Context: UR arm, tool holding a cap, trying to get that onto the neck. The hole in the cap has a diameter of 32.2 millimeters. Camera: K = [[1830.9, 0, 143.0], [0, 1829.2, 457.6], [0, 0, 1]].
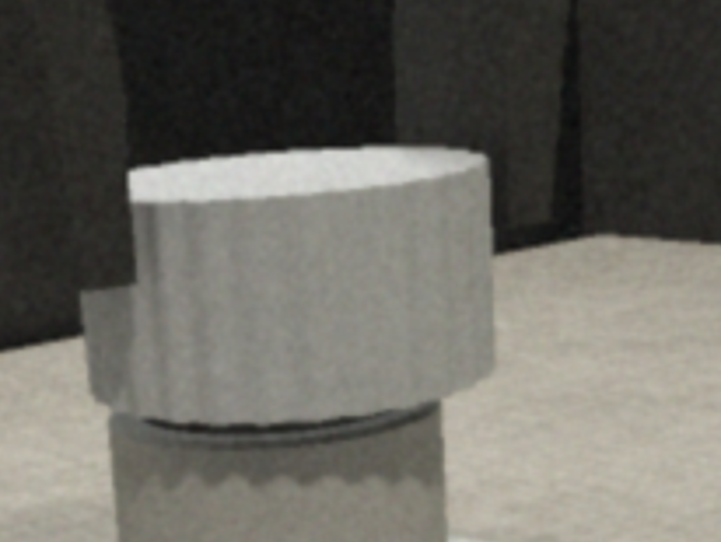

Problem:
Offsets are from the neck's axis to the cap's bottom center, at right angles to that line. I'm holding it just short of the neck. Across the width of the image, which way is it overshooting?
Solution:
To the right.
